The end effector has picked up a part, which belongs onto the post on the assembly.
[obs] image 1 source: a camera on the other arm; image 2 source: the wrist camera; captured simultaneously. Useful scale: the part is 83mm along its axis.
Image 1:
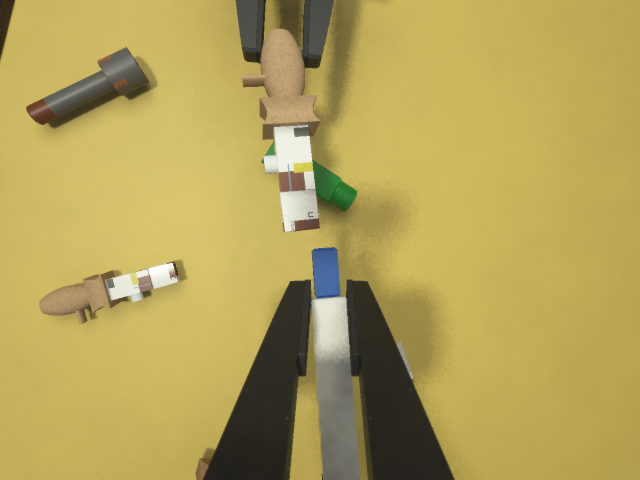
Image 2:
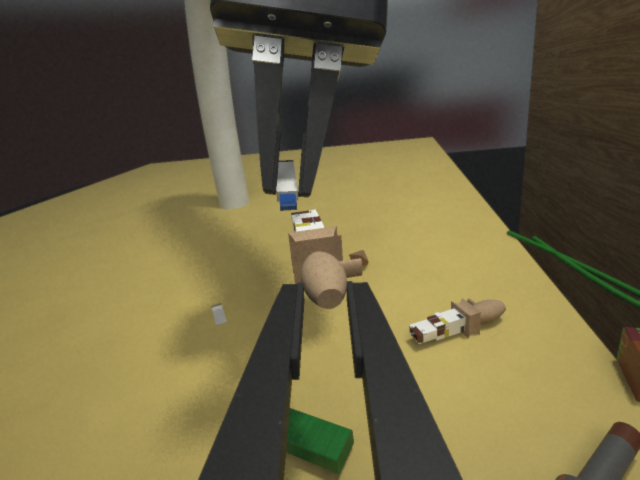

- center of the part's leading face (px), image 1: (301, 230)
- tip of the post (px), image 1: (324, 247)
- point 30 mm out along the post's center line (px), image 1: (318, 175)
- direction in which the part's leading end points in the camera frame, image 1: [0.12, 0.99, -0.02]
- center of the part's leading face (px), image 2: (304, 217)
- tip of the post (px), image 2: (288, 207)
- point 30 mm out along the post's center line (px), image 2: (290, 229)
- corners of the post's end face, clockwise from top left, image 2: (281, 206), (295, 205), (295, 209), (281, 209)
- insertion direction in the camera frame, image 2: [-0.13, -0.42, 0.90]
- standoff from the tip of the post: 7.9 mm
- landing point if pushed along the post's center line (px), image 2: (303, 212)
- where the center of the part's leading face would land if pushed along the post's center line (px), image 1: (302, 249)
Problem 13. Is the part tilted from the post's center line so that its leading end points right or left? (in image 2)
left
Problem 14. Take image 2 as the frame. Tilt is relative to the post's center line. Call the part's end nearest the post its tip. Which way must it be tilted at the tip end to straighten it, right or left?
right
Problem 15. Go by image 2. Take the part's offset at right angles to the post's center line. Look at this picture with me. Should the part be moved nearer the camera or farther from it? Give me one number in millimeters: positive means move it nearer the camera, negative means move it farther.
+4.4 mm
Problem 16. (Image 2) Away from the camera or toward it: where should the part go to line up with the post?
Toward it
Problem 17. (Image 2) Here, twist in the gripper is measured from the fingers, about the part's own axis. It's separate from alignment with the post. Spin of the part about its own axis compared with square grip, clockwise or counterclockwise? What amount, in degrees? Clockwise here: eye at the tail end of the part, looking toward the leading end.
counterclockwise, 3.2°
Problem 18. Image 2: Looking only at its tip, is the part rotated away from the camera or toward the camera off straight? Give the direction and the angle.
Away from the camera, 1.7°
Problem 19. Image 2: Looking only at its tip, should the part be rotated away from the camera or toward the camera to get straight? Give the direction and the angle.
Toward the camera, 1.7°
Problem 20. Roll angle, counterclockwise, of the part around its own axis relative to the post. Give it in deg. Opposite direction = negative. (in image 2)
2.9
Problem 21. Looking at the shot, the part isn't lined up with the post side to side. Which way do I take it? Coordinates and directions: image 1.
Right
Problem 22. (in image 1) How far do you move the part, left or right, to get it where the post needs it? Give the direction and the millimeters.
8.9 mm right
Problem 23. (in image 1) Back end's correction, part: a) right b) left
a
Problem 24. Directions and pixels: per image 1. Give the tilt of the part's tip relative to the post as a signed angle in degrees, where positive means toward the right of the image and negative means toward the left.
+2.6°
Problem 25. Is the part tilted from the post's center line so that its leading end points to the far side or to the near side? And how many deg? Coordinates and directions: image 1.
far side, 2.1°
